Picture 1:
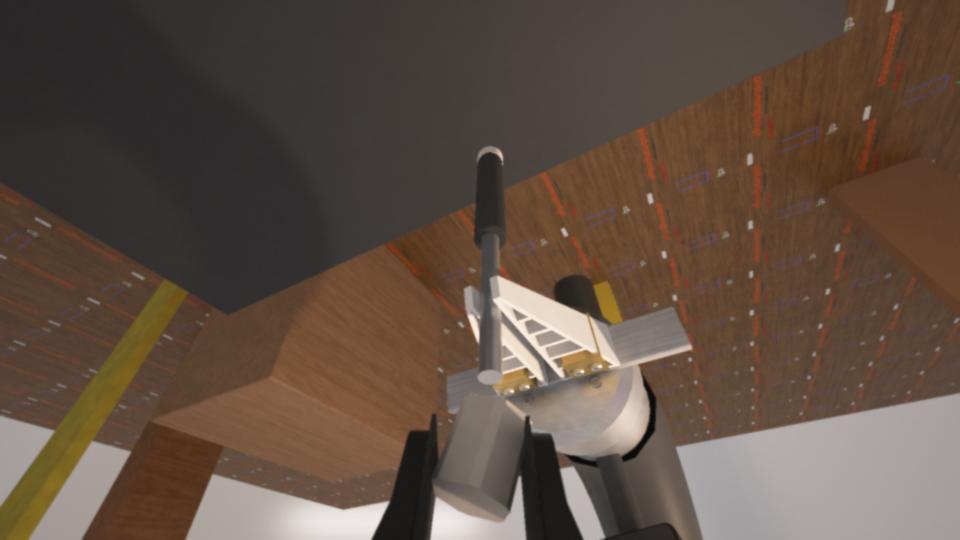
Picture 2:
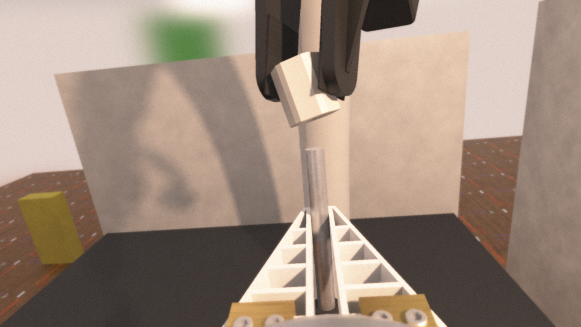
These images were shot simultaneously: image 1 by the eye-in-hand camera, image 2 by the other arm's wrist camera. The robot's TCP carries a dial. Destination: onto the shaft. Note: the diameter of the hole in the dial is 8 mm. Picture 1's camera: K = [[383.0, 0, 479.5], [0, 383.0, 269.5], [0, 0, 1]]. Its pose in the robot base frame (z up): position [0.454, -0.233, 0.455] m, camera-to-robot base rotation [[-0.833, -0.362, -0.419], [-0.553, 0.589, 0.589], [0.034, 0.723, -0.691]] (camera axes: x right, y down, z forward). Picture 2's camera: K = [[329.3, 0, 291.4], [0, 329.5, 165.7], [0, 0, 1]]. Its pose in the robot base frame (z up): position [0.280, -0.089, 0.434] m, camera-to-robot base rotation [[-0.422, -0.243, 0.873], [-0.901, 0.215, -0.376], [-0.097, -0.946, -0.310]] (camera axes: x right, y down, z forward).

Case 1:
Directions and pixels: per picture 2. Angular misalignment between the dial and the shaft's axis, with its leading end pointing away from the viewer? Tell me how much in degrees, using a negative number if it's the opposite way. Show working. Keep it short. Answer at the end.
If it were straight, the dial would be seen about 86° from end-on
It's seen about 94° from end-on
Its back end leans 94 - 86 = 8° away from the viewer, so its leading end points toward the viewer
=> -8
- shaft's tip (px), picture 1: (490, 377)
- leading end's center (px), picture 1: (495, 414)
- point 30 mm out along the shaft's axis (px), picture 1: (490, 485)
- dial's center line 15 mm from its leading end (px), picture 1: (478, 468)
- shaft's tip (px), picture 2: (314, 148)
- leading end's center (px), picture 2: (315, 118)
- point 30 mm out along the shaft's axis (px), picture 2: (308, 70)
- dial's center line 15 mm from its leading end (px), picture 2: (302, 81)
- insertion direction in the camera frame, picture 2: [0.09, 0.98, 0.20]
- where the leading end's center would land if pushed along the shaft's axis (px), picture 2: (317, 148)
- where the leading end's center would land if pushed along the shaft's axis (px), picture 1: (495, 377)

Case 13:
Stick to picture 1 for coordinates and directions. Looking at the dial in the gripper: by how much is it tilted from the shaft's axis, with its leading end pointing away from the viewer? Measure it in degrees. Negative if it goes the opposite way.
0
